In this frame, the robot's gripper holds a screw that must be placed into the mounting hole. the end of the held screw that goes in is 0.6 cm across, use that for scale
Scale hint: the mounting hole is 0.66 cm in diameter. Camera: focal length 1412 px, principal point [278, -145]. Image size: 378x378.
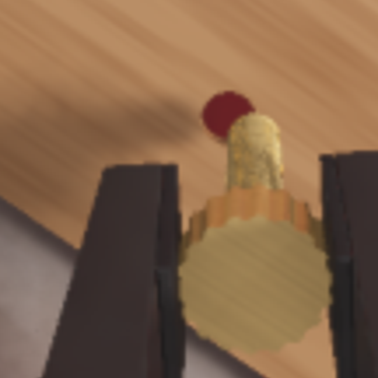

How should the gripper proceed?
Tilt the screw's tail end 8.3 deg toward the viewer, pivoting on its leading end. Move the screw 3 mm to the left. Then push it straight in.
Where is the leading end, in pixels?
[254, 137]
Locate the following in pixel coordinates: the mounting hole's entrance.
[228, 118]
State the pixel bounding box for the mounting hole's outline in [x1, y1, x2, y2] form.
[200, 91, 256, 145]
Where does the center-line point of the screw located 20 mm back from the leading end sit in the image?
[254, 228]
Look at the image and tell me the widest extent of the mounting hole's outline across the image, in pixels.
55 px
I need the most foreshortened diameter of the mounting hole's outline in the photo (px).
53 px
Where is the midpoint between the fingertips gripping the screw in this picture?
[252, 229]
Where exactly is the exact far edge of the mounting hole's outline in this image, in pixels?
[229, 145]
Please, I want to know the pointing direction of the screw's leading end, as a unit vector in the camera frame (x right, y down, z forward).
[-0.02, -0.26, 0.97]
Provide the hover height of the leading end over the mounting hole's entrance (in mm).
8 mm
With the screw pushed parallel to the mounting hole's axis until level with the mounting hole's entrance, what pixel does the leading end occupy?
[252, 115]
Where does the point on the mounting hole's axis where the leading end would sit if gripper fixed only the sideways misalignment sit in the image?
[228, 139]
